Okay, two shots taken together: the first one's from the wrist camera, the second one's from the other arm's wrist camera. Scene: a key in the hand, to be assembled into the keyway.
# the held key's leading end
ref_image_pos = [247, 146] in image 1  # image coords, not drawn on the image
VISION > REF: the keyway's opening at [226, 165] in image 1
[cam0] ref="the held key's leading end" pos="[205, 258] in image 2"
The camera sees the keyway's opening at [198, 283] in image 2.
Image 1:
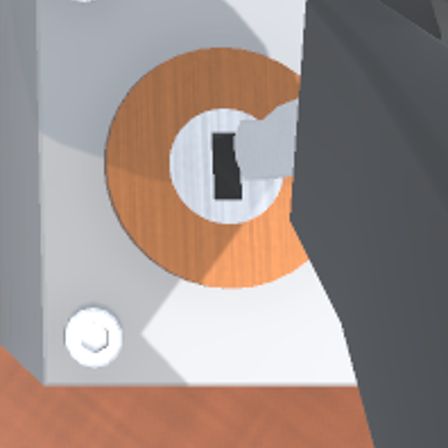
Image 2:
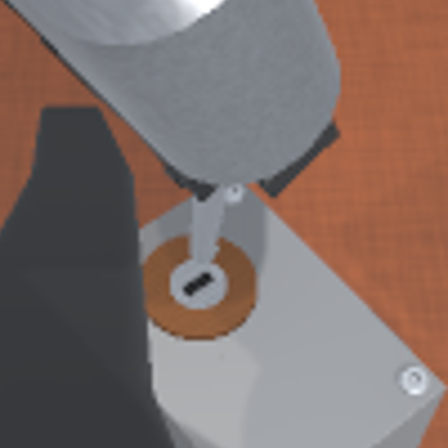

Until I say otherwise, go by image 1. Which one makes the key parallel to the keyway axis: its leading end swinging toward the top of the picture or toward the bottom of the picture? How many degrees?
0.0°
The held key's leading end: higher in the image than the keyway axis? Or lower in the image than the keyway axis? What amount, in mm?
higher, 1.6 mm
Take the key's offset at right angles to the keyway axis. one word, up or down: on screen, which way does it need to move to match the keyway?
down
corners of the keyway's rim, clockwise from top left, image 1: [211, 132], [238, 132], [242, 199], [214, 199]
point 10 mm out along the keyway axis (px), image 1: [250, 161]
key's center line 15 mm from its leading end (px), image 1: [289, 137]
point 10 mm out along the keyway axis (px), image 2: [200, 260]
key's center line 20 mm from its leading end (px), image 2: [209, 206]
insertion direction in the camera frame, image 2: [0.13, 0.64, 0.76]
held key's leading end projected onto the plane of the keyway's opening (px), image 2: [203, 279]
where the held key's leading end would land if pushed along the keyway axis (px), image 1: [224, 151]
